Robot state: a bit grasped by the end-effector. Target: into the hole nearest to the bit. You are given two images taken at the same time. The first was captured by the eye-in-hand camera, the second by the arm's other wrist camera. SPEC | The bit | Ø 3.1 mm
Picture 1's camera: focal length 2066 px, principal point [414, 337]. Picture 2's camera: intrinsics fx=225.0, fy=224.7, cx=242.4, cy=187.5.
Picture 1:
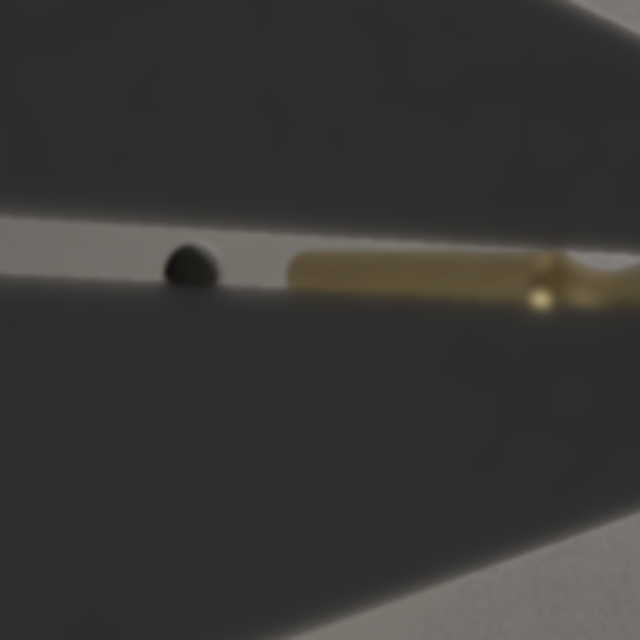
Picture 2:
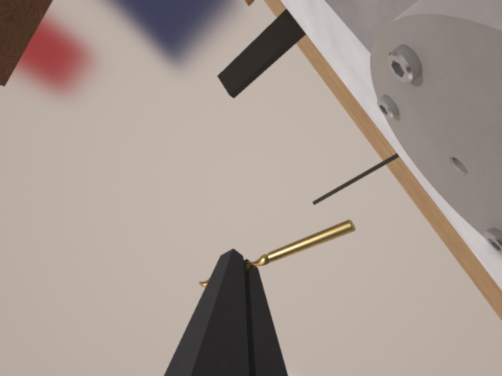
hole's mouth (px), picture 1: [193, 272]
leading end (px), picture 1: [306, 276]
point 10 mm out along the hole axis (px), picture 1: [242, 276]
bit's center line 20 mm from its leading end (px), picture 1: [495, 282]
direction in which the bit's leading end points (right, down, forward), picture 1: [-0.53, -0.04, 0.85]
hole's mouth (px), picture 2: [458, 166]
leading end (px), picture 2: [353, 224]
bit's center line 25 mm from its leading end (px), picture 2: [272, 256]
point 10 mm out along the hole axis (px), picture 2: [410, 190]
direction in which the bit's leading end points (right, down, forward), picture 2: [0.75, -0.47, -0.47]
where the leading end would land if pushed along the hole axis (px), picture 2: [463, 169]
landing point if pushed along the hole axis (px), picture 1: [177, 267]
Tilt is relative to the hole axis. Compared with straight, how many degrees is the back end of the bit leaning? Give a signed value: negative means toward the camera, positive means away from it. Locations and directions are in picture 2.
+6°
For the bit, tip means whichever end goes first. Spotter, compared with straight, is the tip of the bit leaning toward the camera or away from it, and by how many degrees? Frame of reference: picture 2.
Toward the camera, 6°
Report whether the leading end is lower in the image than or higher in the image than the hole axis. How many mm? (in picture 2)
1 mm lower
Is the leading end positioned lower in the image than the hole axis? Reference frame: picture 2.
yes
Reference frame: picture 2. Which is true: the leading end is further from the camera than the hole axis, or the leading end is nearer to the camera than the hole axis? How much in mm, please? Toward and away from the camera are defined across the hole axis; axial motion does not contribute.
1 mm nearer
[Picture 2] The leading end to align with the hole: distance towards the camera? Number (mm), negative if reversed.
-1
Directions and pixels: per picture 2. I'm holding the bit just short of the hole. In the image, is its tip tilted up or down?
Down
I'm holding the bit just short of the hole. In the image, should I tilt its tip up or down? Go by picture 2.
Up
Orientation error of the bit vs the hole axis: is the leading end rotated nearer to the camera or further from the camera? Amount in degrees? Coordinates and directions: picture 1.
7° nearer
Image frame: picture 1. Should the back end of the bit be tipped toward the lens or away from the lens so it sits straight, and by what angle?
Toward the lens, 7°
